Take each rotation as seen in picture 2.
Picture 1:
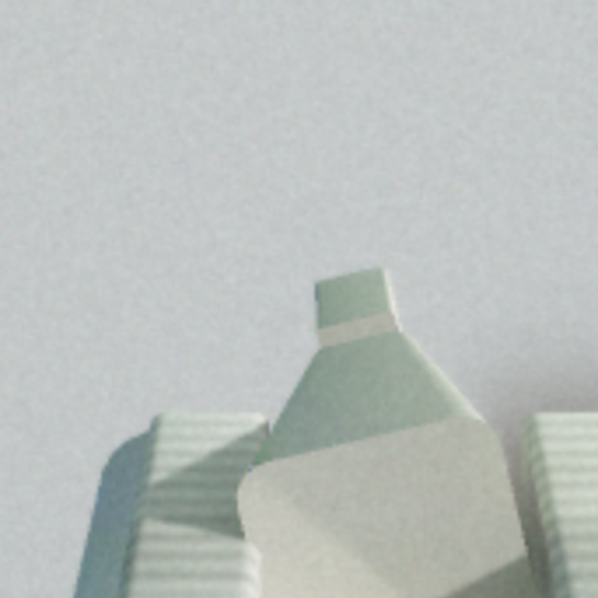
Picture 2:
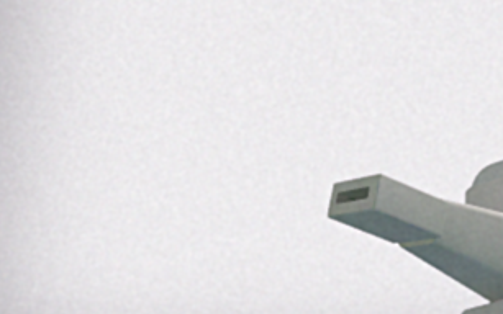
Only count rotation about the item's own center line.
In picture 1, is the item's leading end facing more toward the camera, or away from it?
away
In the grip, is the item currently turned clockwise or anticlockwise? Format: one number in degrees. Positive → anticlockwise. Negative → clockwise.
-14
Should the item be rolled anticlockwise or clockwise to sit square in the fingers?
anticlockwise
